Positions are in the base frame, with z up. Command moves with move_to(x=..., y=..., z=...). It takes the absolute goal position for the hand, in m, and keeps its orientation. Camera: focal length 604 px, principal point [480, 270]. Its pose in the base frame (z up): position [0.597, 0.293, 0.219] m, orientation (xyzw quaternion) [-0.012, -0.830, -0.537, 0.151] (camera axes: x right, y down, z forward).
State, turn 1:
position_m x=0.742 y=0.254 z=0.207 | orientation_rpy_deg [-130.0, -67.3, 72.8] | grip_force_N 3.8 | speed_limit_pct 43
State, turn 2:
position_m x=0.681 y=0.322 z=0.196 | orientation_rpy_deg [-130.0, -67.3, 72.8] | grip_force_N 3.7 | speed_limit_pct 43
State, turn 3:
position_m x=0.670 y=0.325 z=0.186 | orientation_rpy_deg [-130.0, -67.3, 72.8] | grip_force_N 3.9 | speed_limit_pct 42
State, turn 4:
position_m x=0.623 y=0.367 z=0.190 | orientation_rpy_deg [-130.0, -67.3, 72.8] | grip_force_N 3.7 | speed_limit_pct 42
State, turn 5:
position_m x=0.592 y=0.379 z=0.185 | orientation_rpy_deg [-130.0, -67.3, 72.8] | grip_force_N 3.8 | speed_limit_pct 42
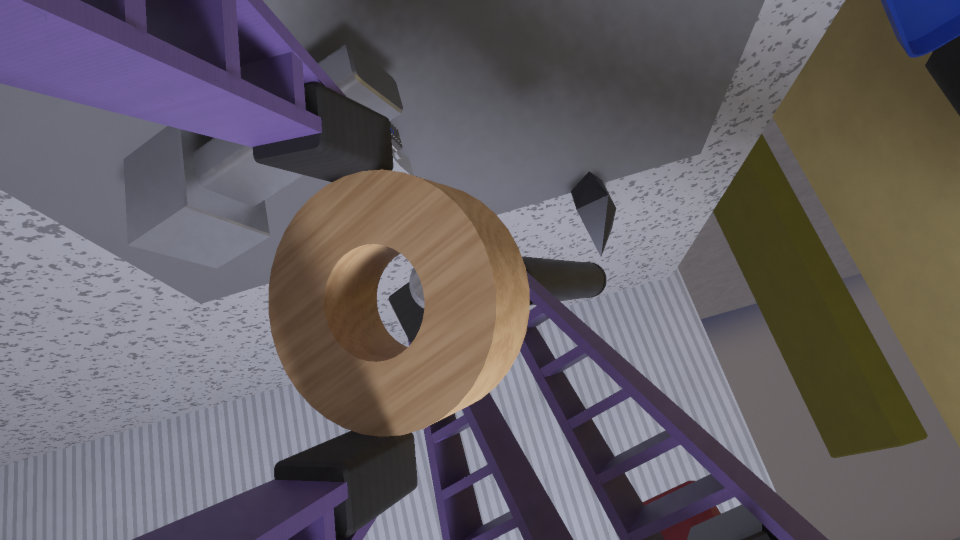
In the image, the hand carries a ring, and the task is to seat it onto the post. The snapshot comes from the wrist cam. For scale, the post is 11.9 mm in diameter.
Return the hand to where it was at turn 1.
move_to(x=0.742, y=0.254, z=0.207)
